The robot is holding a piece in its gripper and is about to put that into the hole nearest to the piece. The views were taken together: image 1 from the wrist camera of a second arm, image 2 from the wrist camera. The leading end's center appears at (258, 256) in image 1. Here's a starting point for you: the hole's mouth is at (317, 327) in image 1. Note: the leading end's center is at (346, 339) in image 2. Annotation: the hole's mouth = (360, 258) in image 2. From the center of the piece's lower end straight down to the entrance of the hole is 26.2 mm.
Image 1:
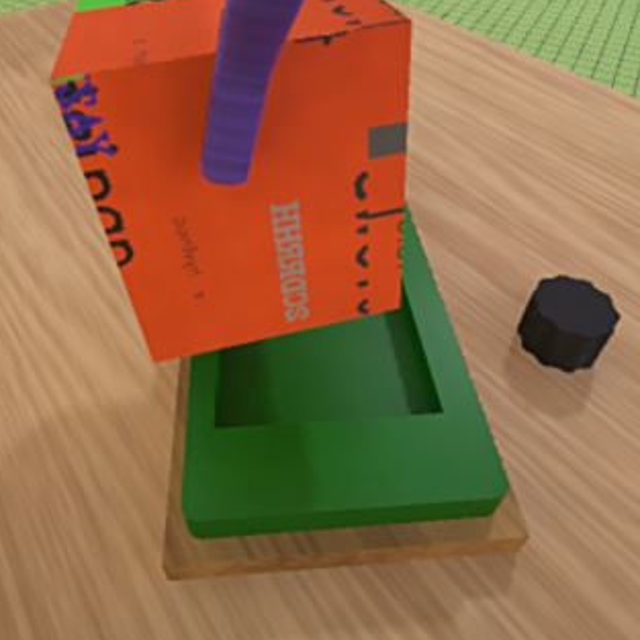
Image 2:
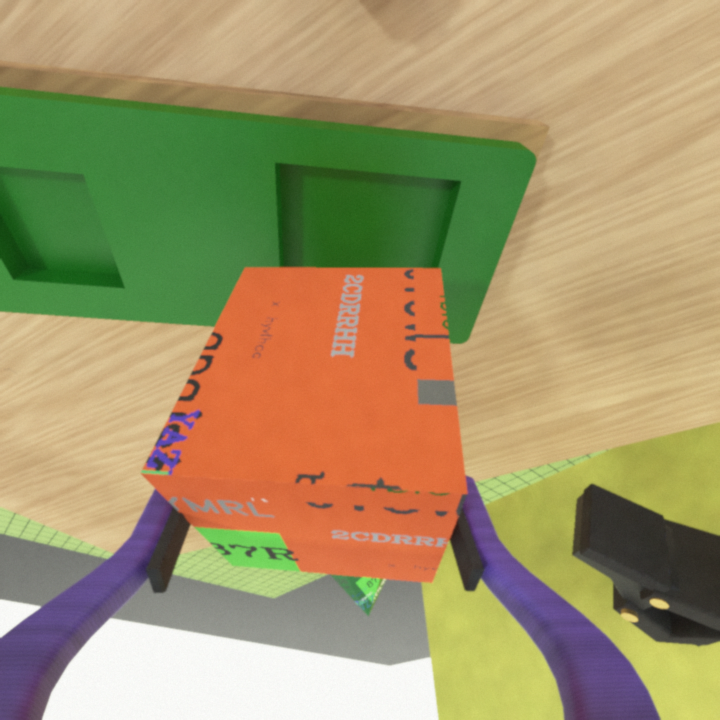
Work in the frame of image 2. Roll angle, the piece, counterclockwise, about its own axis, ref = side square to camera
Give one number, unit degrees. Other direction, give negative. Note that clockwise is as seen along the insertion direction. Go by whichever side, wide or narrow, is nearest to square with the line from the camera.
10
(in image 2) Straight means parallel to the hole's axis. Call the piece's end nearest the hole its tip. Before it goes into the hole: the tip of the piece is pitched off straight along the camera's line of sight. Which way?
Toward the lens
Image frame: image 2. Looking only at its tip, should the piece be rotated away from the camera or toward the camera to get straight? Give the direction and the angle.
Away from the camera, 5°
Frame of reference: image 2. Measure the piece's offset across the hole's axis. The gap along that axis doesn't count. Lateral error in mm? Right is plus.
-5 mm
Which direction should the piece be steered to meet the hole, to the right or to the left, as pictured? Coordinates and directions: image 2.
It should be steered to the right.
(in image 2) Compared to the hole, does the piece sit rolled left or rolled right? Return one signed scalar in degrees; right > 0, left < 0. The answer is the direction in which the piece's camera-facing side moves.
-8
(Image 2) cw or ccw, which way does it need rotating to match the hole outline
cw
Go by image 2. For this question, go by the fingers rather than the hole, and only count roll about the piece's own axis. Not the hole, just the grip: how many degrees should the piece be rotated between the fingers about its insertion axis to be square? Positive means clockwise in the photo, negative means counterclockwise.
8°
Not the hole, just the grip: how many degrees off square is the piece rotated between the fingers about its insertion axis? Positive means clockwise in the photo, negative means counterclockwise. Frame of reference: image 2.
-8°
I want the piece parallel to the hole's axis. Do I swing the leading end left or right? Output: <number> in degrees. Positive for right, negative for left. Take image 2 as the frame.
-5
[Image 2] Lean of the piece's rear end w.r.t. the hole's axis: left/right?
left
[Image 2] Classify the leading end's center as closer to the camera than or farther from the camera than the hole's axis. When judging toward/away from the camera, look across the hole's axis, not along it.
farther
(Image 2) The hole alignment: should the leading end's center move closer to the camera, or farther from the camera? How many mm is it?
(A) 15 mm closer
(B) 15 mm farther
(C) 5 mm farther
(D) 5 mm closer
A
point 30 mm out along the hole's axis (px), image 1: (321, 251)
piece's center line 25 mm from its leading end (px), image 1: (245, 172)
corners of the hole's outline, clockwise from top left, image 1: (218, 261), (393, 252), (443, 413), (213, 428)
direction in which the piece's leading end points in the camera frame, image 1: [0.09, 0.80, 0.60]
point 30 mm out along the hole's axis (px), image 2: (361, 307)
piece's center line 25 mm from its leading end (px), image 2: (337, 400)
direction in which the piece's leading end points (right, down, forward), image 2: [0.09, -0.73, 0.67]
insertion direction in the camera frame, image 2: [0.00, -0.68, 0.73]
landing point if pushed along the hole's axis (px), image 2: (347, 295)
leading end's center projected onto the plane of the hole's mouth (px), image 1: (261, 321)
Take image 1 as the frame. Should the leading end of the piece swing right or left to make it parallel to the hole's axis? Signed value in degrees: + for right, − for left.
-5
